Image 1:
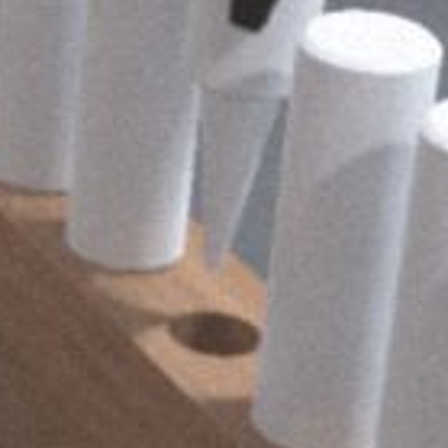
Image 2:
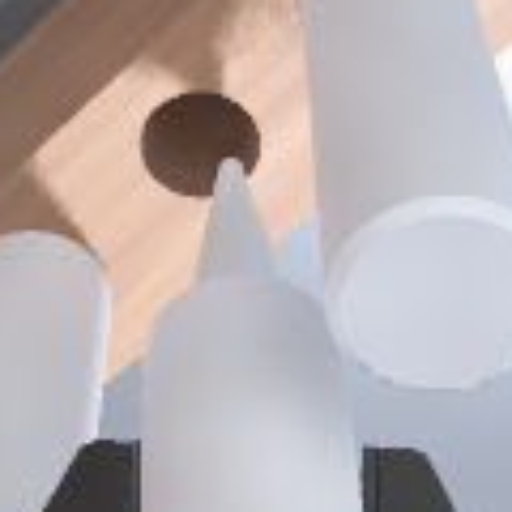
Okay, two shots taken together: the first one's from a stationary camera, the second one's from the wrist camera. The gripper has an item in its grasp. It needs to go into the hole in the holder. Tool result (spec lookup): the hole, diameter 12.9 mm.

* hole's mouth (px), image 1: (215, 333)
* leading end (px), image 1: (212, 267)
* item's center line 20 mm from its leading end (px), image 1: (233, 138)
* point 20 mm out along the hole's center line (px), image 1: (229, 207)
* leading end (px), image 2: (230, 167)
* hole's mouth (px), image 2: (200, 145)
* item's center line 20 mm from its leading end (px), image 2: (237, 284)
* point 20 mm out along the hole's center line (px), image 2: (196, 246)
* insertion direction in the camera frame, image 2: [-0.01, -0.52, 0.85]
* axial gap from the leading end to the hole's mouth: 8.4 mm
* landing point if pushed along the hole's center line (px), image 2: (230, 127)
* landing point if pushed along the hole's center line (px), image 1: (206, 319)

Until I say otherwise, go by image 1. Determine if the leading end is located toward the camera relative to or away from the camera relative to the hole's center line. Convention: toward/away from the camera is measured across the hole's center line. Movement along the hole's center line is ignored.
away

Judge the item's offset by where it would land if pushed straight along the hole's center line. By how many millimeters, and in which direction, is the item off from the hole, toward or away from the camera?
3.6 mm away from the camera

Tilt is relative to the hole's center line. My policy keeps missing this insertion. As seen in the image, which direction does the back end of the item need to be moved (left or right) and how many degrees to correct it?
Left, 3 degrees

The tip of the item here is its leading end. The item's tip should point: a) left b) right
b

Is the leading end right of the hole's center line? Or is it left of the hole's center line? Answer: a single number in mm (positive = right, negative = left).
-1.4

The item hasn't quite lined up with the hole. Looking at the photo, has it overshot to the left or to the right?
It has overshot to the left.

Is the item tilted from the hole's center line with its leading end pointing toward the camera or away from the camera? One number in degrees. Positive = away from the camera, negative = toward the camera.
-1
